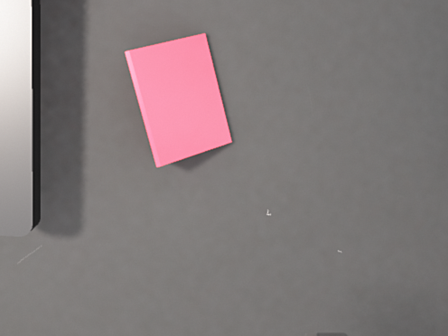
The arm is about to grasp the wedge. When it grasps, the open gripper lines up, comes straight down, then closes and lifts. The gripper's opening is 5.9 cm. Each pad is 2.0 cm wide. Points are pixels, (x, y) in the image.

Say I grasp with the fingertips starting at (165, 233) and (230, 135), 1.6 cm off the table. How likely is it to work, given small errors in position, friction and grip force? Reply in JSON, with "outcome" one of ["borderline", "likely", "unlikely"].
{"outcome": "unlikely"}
